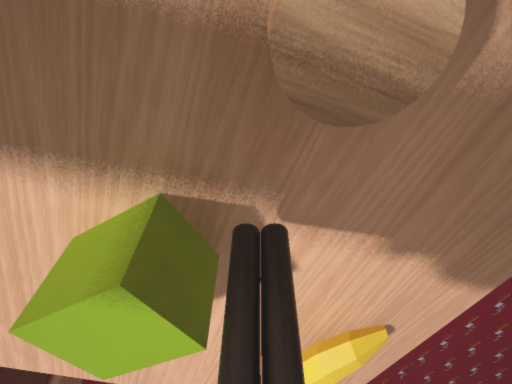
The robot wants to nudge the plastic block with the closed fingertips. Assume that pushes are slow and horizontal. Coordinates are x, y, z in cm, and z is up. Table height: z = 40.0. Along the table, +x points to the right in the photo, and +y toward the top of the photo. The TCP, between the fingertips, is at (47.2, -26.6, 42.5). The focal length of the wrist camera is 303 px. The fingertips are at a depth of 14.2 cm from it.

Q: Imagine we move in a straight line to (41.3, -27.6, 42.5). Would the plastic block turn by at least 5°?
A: Yes.

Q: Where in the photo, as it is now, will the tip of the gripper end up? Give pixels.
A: (140, 251)

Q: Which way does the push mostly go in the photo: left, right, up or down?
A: left

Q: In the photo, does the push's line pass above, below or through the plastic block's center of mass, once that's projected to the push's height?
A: Above it
